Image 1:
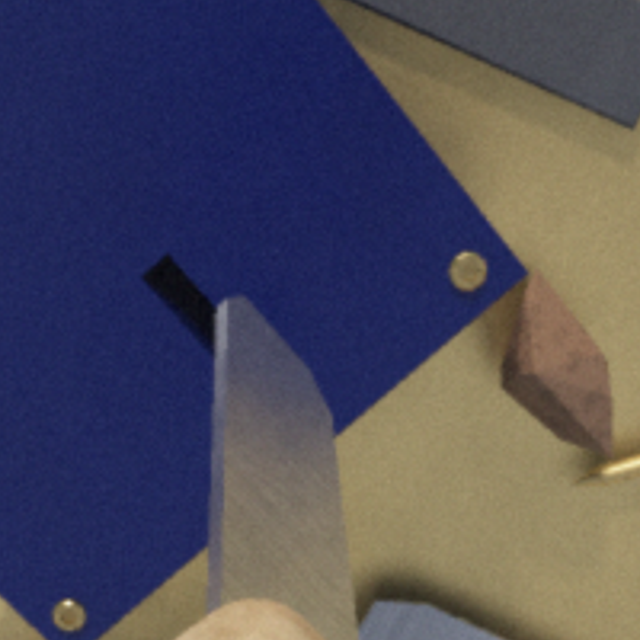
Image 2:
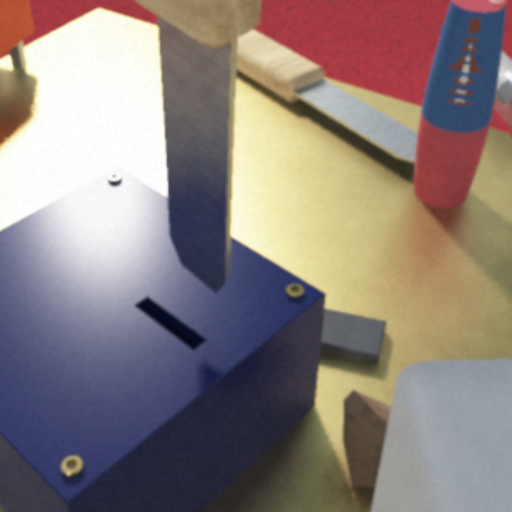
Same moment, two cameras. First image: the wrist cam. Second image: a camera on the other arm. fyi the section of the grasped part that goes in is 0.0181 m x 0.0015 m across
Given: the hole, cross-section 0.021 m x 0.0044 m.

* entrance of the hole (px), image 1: (212, 330)
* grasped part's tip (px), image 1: (274, 334)
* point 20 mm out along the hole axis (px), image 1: (206, 370)
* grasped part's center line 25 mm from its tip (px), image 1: (279, 431)
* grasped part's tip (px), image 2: (199, 278)
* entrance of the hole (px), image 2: (169, 322)
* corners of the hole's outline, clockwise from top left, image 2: (133, 305), (147, 296), (207, 340), (193, 350)
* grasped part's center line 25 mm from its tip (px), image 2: (198, 205)
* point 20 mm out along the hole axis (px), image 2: (164, 259)
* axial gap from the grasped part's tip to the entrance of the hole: 11.9 mm
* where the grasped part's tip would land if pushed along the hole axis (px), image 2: (200, 313)
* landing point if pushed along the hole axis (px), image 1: (273, 313)

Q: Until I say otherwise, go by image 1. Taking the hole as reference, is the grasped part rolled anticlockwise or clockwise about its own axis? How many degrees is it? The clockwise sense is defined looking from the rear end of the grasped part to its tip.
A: 1.2° clockwise

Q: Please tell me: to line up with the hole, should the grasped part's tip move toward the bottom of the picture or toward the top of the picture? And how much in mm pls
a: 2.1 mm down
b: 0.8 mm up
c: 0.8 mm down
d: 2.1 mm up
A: a

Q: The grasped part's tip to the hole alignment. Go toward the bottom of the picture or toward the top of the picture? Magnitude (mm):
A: 2.1 mm down

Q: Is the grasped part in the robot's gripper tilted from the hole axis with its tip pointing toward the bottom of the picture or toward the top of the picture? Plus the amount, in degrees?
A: 9.7° up

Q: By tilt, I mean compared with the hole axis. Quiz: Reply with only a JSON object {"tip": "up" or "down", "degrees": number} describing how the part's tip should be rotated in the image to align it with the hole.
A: {"tip": "down", "degrees": 9.7}
